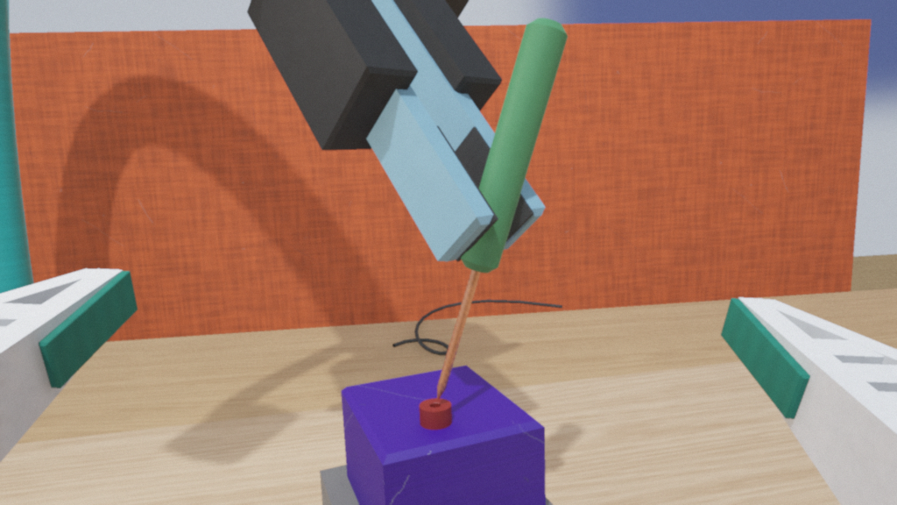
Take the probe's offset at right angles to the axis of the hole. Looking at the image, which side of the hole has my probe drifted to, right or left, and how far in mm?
Right, 0.7 mm
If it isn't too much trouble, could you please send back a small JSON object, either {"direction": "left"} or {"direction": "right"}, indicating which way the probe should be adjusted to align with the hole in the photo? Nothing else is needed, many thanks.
{"direction": "left"}
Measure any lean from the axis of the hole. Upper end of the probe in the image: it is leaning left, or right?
right
